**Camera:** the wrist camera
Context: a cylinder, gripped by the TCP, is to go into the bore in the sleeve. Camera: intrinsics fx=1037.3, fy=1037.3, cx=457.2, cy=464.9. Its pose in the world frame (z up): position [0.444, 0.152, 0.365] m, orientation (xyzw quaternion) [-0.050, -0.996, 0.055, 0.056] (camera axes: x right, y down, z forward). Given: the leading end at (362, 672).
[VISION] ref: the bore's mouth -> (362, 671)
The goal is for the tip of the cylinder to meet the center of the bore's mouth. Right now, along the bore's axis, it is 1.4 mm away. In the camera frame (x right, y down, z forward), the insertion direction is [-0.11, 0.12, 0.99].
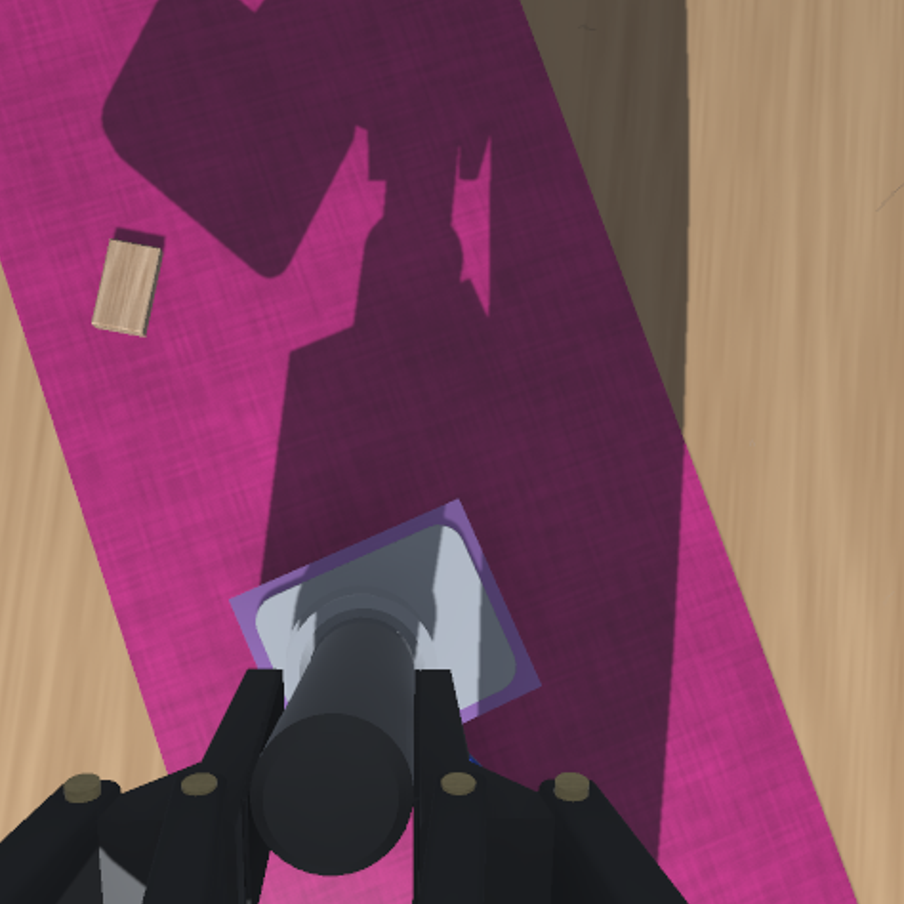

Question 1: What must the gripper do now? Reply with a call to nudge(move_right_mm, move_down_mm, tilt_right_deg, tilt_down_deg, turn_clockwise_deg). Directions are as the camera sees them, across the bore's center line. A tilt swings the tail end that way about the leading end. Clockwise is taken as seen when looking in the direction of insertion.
nudge(0.0, -0.2, 4, -7, 0)
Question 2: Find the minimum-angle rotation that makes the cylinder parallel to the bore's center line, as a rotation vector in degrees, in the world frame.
[7, -4, 0]
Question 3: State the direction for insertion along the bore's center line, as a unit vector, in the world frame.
[0.00, 0.00, -1.00]
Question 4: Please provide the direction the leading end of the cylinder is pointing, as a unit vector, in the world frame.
[-0.08, -0.11, -0.99]
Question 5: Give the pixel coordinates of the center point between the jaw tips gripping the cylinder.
(349, 724)
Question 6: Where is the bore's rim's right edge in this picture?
(415, 670)
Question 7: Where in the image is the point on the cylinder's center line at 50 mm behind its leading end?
(347, 735)
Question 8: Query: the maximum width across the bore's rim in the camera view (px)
108 px
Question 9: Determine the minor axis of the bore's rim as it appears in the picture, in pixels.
105 px
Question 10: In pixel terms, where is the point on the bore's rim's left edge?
(308, 671)
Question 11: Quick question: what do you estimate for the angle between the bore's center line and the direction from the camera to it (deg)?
5°
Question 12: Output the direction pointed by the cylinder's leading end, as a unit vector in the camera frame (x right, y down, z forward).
[-0.04, 0.00, 1.00]
